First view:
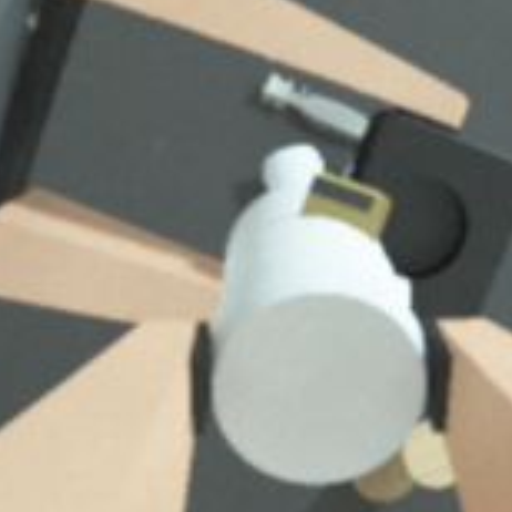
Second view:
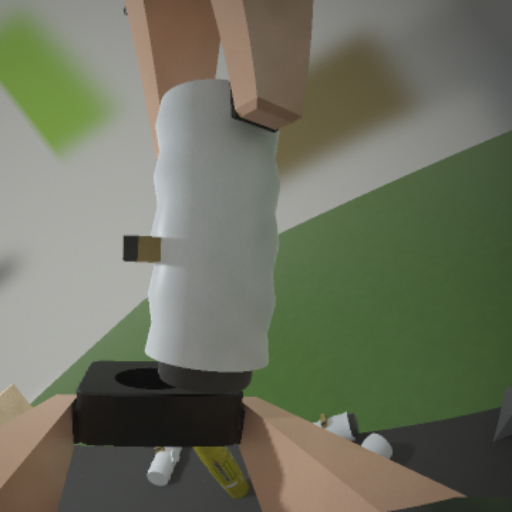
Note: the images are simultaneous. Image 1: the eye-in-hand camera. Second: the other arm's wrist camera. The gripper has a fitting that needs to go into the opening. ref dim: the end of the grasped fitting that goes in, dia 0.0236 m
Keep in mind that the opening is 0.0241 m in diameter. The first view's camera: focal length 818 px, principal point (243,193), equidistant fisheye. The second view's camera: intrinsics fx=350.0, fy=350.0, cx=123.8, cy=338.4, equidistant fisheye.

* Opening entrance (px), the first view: (416,228)
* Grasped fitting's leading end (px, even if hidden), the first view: (301,250)
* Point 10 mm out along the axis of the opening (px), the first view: (425,238)
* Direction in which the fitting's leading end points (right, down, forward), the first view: [0.03, -0.20, 0.98]
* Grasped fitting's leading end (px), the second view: (204,378)
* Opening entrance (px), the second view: (152,377)
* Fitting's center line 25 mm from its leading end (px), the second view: (213,277)
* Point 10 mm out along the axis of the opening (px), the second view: (153,346)
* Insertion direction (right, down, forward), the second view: [-0.01, 0.98, 0.18]
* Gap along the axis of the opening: 6.8 mm
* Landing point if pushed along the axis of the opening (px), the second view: (202,404)
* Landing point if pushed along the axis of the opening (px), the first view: (299,243)

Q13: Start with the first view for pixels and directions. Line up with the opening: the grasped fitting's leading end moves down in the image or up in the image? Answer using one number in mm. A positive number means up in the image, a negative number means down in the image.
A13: 3.4

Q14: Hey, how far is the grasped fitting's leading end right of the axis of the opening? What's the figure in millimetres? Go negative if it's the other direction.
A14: -26.1

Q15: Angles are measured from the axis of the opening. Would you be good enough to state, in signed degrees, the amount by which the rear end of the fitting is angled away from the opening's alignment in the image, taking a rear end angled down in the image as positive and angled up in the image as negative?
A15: +2°

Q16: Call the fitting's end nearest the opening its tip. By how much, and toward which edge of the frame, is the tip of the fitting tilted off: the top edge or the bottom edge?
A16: 2° toward the top edge

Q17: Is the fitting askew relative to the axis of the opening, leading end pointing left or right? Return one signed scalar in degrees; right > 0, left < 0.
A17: 1

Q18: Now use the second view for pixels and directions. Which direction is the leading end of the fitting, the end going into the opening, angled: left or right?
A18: left

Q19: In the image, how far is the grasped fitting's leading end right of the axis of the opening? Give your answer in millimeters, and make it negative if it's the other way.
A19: 14.5

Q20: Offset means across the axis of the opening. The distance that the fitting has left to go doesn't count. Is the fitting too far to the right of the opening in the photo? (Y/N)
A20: Y

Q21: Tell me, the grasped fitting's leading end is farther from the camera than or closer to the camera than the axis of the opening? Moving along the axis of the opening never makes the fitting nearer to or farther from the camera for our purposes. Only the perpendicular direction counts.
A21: Closer

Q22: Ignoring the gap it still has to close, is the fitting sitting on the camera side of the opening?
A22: Yes
